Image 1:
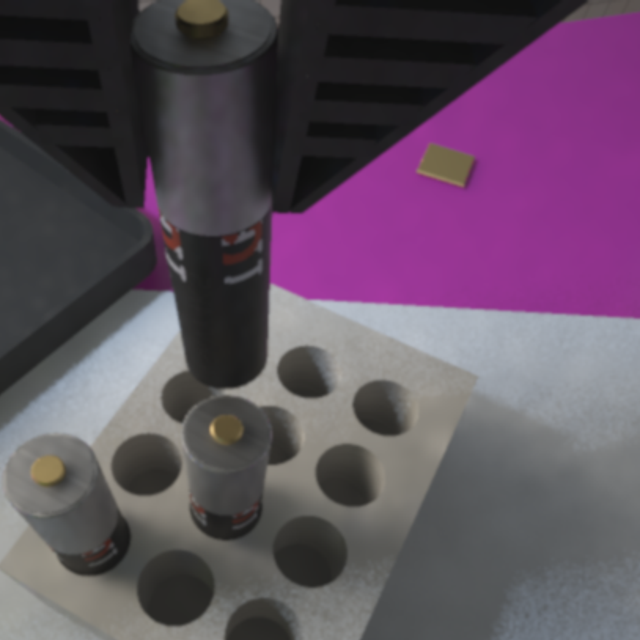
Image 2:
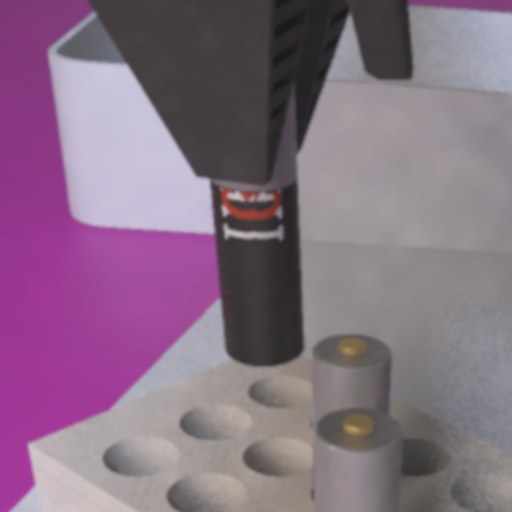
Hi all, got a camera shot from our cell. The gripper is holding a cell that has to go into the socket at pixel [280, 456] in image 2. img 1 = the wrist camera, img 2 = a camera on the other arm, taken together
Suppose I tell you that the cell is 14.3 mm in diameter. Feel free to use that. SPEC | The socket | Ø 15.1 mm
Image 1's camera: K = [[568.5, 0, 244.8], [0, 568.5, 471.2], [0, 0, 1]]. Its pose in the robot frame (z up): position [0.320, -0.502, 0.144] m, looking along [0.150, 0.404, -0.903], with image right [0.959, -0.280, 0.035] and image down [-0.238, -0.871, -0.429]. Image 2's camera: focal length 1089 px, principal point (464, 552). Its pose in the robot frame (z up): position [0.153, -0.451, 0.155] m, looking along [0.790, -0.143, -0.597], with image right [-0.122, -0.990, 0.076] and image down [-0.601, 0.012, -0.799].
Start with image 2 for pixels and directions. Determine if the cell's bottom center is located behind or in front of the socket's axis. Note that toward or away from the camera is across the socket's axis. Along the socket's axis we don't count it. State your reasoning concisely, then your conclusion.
Image 2: bottom at (265, 348), socket at (280, 456)
Image 1: bottom at (226, 356), socket at (270, 434)
Let g be the gap along the axis, d the offset away from image 2's camera, and s the offset to the right in image 2
s ≈ -2.2 mm
In image 2 it looks 19.6 mm out along the axis: 0.85 g + 0.53 d = 19.6
In image 1 it looks -9.5 mm across the axis (right is positive): 0.89 d + 0.45 s = -9.5
Solving: g = 29.0 mm, d = -9.6 mm
Answer: in front

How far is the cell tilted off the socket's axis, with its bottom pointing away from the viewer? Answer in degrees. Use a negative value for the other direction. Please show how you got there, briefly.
If it were straight, the cell would be seen about 64° from end-on
It's seen about 61° from end-on
Its tail end leans 64 - 61 = 3° toward the viewer, so its bottom points away from the viewer
Answer: +3
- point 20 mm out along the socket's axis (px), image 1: (277, 382)
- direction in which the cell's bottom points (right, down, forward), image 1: [0.02, 0.44, 0.90]
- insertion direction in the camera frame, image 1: [-0.03, 0.43, 0.90]
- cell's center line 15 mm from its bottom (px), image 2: (260, 271)
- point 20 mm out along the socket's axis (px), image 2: (277, 368)
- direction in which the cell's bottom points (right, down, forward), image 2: [-0.06, 0.77, 0.63]
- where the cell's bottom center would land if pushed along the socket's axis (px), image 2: (269, 482)
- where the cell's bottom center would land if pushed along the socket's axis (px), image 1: (225, 437)
